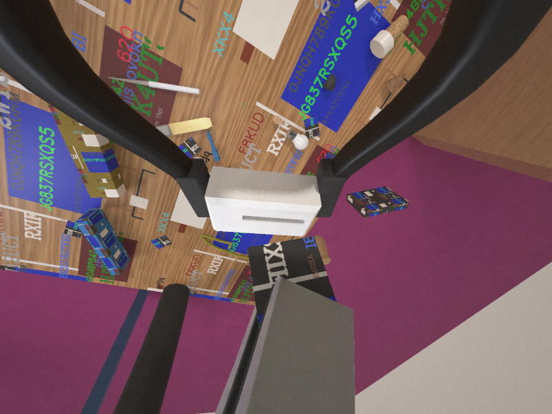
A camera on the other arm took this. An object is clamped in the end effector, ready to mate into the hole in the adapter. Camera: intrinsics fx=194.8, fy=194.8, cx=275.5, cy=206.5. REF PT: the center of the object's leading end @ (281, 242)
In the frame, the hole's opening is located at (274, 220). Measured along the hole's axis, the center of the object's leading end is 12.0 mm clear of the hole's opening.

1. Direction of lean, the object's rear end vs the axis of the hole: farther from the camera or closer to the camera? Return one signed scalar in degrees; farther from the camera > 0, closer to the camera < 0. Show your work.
If it were straight, the object would be seen about 66° from end-on
It's seen about 69° from end-on
Its rear end leans 69 - 66 = 3° farther from the camera, so its leading end points closer to the camera
So: +3

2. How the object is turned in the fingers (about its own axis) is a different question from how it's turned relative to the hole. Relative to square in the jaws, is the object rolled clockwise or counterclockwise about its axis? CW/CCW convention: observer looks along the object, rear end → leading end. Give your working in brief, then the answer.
Across its leading end, its midline runs from (247, 248) to (313, 237)
Square in the fingers, that would run from (248, 245) to (310, 240)
So it's rolled about 14° counterclockwise
So: counterclockwise

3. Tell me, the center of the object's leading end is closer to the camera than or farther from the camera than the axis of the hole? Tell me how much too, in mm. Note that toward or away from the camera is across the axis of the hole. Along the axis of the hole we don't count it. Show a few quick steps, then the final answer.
Leading end at (281, 242), hole at (274, 220)
Gap along the axis ≈ 12.0 mm
Pushed straight in, it lands at (280, 213)
Its miss has a component of 6.6 px closer to the camera
Scale that way ≈ 1.31 px/mm
Offset = 6.6 / 1.31 = 5.0 mm
So: 5.0 mm closer

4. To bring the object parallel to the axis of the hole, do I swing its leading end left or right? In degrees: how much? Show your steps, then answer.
Leading end at (281, 242)
10 mm back along its center line: (288, 270)
If it were straight, that would be at (281, 271)
The difference has a component of 6.7 px right
At about 3.08 px/mm, that's 6.7 / 3.08 = 2.2 mm
Its rear end leans asin(2.2 / 10) = 13° that way, so its leading end points left
So: 13 deg right

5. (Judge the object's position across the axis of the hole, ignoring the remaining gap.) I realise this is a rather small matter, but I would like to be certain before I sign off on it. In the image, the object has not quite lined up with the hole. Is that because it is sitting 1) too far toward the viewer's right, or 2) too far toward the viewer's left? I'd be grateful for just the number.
1

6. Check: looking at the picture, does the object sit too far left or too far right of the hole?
Too far right
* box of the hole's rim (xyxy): [242, 215, 306, 225]
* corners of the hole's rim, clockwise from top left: (242, 215), (306, 220), (304, 225), (242, 220)
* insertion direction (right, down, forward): [0.00, -0.83, 0.56]
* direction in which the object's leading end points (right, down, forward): [-0.22, -0.83, 0.52]
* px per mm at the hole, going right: 2.4
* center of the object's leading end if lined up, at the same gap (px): (274, 248)
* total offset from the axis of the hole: 5.7 mm
